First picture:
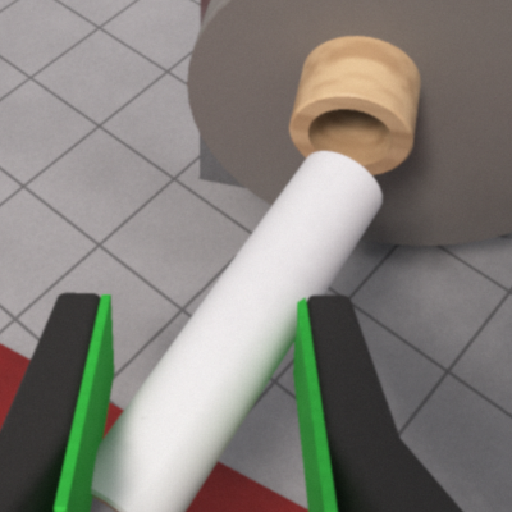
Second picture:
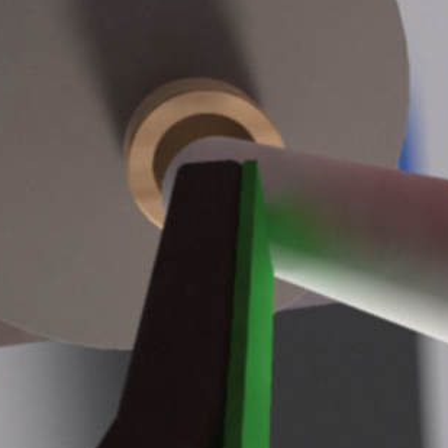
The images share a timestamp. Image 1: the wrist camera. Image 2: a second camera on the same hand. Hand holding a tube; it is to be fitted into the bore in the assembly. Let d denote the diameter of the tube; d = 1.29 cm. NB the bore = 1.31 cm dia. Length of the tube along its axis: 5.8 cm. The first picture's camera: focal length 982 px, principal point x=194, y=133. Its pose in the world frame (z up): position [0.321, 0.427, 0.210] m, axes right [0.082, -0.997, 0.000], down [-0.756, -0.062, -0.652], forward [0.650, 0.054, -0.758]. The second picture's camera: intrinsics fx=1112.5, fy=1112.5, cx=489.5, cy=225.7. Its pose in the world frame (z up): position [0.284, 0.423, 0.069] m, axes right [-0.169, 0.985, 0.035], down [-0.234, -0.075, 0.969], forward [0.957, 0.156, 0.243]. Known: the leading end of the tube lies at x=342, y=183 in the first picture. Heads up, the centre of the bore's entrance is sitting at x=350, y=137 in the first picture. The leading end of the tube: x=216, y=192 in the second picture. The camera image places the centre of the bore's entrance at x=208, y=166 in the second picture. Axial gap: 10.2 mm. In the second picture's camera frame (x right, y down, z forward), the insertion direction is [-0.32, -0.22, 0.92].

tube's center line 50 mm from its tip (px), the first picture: x=150, y=465
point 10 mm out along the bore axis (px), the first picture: x=340, y=187
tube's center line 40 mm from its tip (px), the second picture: x=412, y=248
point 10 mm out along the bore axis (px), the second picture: x=215, y=180
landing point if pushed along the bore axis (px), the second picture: x=208, y=176
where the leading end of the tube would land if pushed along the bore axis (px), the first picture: x=351, y=132
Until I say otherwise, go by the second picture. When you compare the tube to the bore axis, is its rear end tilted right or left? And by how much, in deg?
right, 19°
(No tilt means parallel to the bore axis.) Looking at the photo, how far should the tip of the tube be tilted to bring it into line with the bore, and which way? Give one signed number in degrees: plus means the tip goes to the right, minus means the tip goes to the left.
19°
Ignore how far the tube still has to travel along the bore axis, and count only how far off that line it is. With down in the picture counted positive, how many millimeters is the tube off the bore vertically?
1.3 mm
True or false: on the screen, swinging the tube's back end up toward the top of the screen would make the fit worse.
True
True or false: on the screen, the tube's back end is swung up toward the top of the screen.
True
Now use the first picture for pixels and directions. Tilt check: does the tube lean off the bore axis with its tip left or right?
right
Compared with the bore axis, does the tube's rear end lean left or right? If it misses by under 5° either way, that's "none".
left
